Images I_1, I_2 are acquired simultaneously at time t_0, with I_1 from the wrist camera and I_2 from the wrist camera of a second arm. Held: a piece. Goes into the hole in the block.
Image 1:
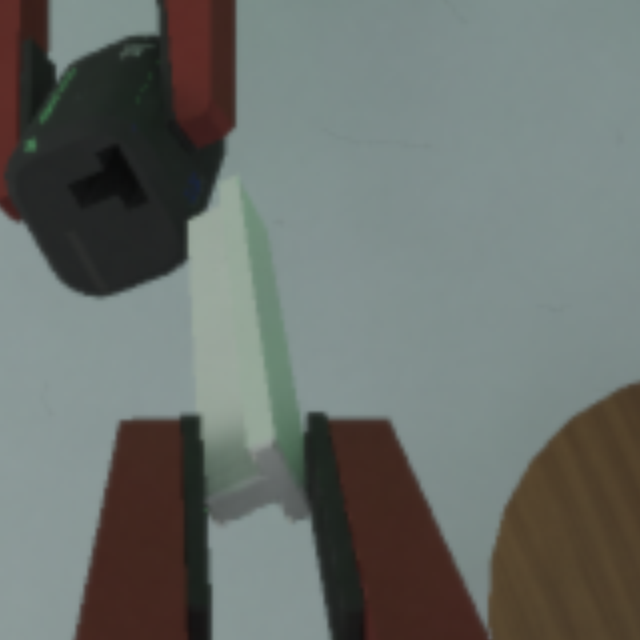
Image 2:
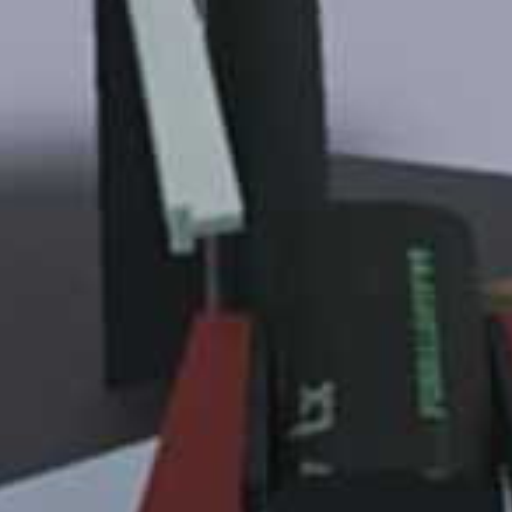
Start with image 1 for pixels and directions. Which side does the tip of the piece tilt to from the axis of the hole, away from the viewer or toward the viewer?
Away
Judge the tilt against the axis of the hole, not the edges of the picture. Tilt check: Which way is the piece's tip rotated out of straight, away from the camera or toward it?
The tip is rotated 9° away from the camera.
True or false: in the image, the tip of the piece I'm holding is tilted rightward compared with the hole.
False
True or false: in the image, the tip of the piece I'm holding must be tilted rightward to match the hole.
True
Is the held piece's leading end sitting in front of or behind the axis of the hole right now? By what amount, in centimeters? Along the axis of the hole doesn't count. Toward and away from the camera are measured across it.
In front, 0.8 cm
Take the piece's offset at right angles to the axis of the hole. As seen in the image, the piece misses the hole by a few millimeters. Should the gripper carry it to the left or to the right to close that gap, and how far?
To the left, 18 mm
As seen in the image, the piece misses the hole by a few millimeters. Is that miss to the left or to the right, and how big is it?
To the right, 18 mm
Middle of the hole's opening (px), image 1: [103, 185]
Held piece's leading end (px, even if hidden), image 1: [222, 215]
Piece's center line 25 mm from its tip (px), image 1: [229, 284]
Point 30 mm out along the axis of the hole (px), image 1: [58, 279]
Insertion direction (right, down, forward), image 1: [0.18, -0.37, 0.91]
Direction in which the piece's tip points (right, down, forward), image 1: [0.00, -0.28, 0.96]
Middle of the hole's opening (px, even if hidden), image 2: [343, 243]
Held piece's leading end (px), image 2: [207, 227]
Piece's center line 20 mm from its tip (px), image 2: [185, 121]
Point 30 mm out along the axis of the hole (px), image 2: [338, 77]
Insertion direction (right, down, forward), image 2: [-0.02, 0.65, -0.76]
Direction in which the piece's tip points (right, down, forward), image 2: [0.19, 0.65, -0.74]
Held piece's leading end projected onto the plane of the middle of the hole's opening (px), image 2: [204, 283]
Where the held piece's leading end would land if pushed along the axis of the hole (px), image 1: [231, 188]
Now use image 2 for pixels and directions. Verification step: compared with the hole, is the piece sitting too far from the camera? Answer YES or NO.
YES
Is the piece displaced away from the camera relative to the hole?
Yes
